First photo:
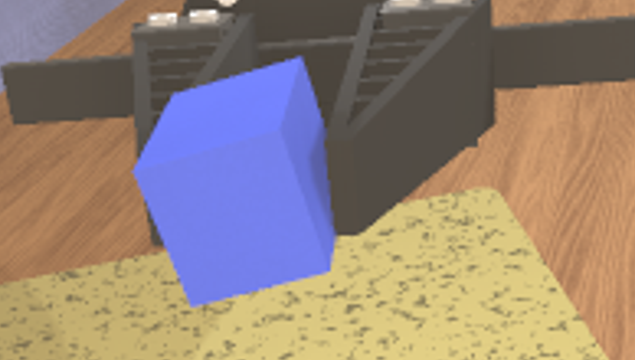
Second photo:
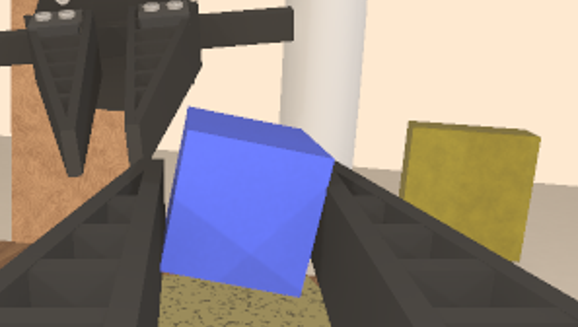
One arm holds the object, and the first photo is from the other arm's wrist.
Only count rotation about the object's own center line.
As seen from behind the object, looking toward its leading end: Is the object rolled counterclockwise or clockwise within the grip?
clockwise

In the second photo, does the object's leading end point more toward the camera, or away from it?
away
